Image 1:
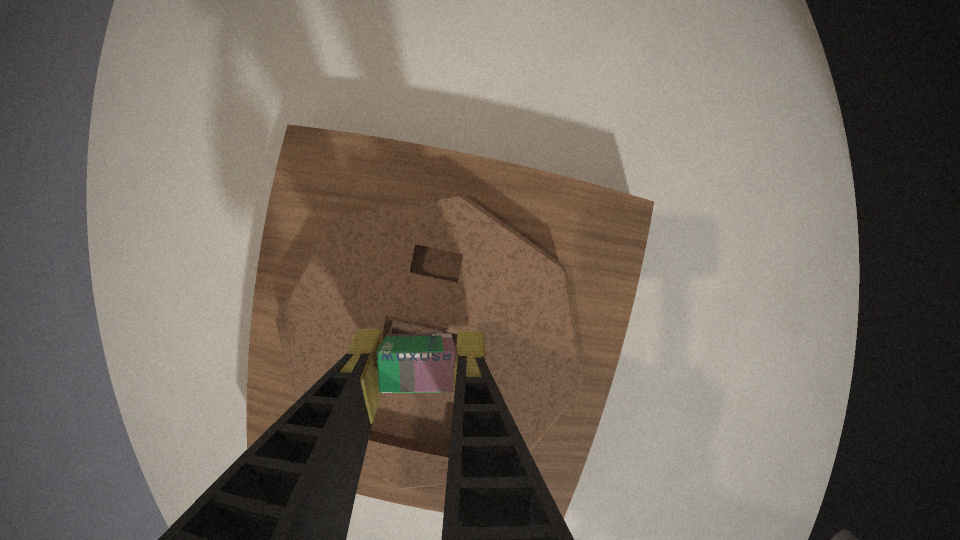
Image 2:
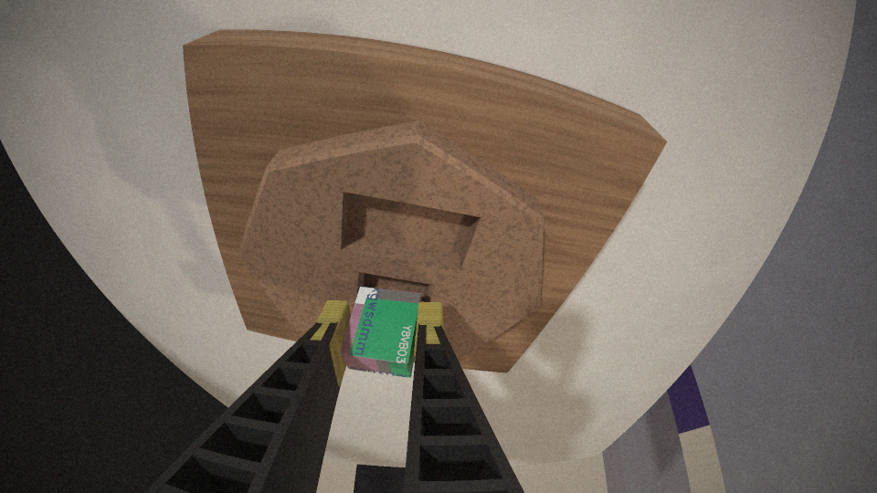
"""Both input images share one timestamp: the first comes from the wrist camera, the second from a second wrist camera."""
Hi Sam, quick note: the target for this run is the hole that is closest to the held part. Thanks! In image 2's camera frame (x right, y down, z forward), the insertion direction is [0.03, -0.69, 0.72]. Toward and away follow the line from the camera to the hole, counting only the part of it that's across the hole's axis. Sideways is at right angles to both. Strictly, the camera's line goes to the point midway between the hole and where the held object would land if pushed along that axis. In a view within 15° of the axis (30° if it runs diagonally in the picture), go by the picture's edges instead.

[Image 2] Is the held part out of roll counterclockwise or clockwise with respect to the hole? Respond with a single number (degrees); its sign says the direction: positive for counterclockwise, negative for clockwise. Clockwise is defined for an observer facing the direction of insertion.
+12
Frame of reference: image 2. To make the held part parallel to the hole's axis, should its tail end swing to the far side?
No
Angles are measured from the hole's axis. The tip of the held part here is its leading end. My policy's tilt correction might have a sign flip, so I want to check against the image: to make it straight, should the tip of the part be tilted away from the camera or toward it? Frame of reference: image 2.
The tip should be tilted away from the camera.
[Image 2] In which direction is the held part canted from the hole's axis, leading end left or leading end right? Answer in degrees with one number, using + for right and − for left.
+4
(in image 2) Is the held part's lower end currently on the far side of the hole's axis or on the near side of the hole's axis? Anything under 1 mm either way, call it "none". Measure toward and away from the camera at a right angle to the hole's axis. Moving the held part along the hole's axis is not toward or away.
none
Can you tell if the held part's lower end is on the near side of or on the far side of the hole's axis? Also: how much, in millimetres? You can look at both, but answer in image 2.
Near side, 0.5 mm
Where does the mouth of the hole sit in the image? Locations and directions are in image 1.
[419, 347]
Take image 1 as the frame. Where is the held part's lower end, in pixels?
[419, 350]
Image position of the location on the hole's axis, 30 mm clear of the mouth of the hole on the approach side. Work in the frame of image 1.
[408, 371]
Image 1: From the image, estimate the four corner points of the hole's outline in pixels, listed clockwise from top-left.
[390, 320], [456, 335], [448, 372], [383, 358]
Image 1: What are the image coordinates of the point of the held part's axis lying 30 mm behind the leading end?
[416, 372]
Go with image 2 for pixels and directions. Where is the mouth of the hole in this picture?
[394, 293]
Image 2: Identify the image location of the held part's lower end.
[392, 299]
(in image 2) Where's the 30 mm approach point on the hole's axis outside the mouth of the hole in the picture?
[385, 357]
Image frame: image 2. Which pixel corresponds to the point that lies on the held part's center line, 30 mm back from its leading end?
[376, 365]
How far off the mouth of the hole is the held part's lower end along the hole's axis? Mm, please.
3.1 mm
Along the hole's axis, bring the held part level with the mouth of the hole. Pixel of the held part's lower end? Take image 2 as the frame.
[392, 293]
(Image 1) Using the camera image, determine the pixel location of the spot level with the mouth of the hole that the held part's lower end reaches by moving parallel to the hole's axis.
[420, 348]
